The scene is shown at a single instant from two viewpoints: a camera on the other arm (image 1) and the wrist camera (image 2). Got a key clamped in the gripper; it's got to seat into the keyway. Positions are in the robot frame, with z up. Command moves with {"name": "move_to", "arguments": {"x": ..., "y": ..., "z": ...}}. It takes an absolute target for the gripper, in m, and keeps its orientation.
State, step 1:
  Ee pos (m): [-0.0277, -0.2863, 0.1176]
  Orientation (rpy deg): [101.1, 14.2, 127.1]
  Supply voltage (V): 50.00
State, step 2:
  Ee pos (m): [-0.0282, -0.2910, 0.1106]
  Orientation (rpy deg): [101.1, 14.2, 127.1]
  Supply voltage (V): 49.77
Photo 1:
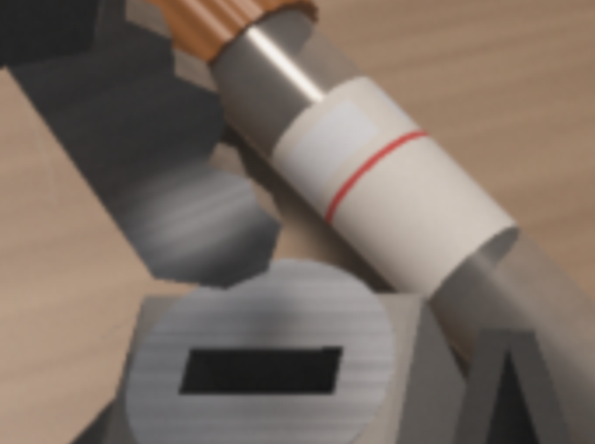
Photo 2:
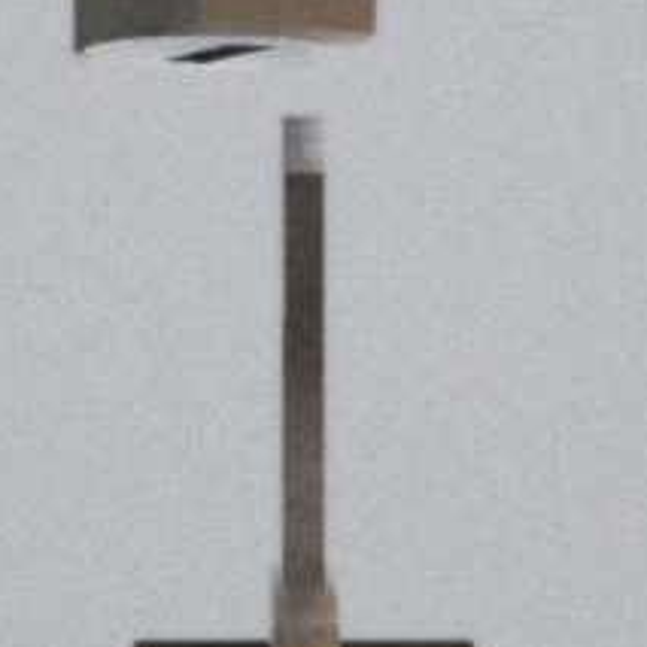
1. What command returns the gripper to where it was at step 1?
{"name": "move_to", "arguments": {"x": -0.0277, "y": -0.2863, "z": 0.1176}}
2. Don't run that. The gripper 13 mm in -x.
{"name": "move_to", "arguments": {"x": -0.0412, "y": -0.2910, "z": 0.1106}}
